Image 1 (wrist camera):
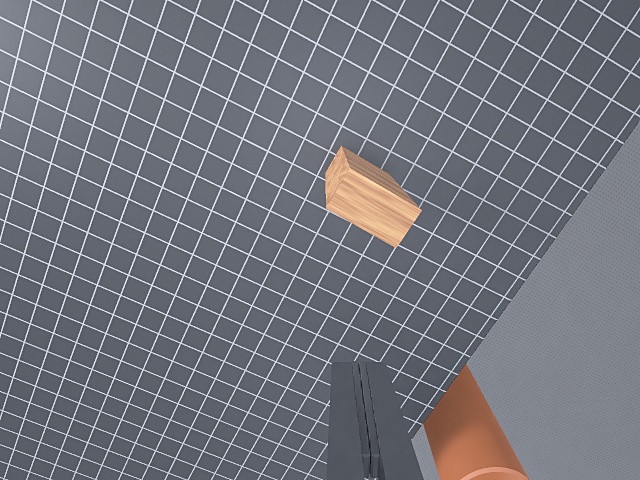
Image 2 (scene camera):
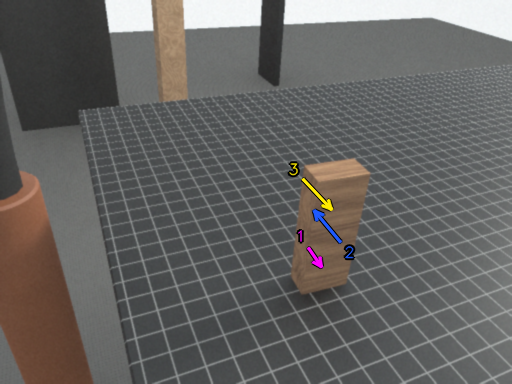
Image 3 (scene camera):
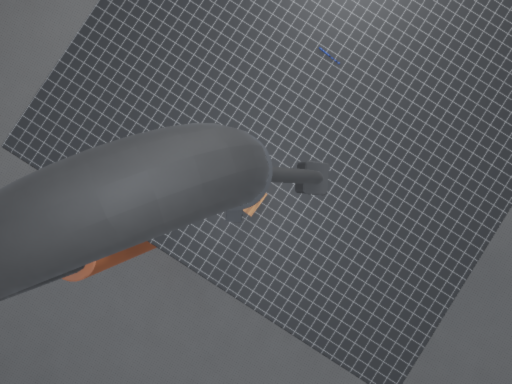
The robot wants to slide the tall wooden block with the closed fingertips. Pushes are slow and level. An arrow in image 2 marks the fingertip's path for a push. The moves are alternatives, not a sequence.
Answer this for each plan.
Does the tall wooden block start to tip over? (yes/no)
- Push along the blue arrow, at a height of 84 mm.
yes
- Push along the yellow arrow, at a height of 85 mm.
yes
